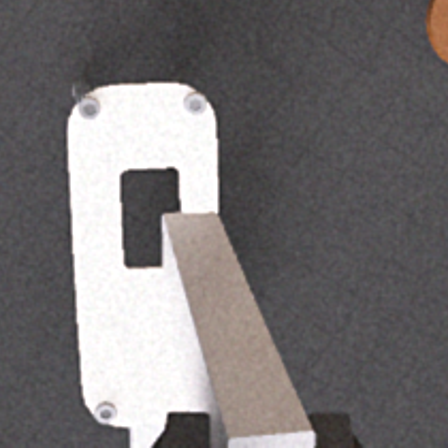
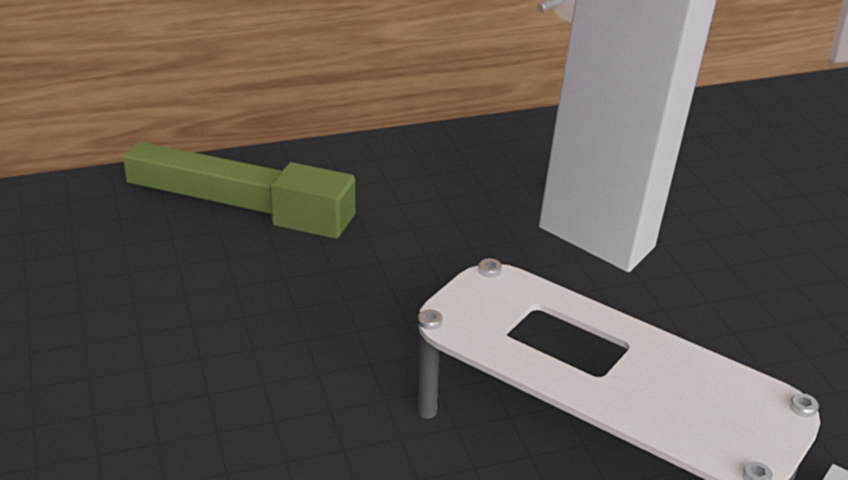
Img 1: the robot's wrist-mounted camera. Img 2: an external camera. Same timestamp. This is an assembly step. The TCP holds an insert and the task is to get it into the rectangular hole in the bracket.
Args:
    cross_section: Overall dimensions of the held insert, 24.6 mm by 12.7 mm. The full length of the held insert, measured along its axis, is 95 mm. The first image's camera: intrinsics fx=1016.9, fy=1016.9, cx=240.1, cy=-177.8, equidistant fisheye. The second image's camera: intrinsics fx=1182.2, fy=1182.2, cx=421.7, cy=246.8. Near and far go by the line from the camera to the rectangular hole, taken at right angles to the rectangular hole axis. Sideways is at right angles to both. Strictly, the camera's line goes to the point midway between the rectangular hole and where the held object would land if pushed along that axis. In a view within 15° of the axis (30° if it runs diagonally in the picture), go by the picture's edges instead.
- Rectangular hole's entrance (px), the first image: [151, 219]
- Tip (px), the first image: [190, 260]
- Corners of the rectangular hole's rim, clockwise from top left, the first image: [118, 169], [180, 166], [184, 266], [123, 270]
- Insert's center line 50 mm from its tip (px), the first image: [222, 361]
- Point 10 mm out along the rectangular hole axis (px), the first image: [157, 230]
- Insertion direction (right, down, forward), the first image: [-0.22, 0.10, 0.97]
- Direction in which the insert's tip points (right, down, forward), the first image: [-0.17, 0.02, 0.99]
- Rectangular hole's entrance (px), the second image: [567, 339]
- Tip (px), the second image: [596, 235]
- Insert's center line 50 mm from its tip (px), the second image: [634, 50]
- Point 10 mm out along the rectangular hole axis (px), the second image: [571, 307]
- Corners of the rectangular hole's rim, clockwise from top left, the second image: [501, 333], [535, 301], [633, 345], [601, 380]
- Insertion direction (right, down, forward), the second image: [-0.02, 0.81, 0.58]
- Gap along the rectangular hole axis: 29 mm
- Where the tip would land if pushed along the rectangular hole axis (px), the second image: [583, 332]
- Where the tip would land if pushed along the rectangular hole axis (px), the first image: [170, 225]

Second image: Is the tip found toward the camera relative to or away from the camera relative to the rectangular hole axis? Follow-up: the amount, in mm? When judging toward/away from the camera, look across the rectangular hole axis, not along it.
Away, 4 mm

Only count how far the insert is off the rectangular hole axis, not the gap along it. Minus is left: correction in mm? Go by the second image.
-4 mm

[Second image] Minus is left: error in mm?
4 mm

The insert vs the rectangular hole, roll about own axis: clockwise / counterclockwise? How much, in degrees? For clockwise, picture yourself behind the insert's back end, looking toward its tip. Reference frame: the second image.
Clockwise, 1°

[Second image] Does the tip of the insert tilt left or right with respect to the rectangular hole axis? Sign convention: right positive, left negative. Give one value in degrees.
-3

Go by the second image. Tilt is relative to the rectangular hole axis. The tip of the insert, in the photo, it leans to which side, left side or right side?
left

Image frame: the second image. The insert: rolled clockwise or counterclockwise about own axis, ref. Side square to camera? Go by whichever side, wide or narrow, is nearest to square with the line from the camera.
Clockwise

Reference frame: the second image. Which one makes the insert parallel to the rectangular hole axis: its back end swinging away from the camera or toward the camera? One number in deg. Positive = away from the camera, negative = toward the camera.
+5

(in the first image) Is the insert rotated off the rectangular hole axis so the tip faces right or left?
Right

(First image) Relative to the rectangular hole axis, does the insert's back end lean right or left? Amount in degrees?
Left, 5°
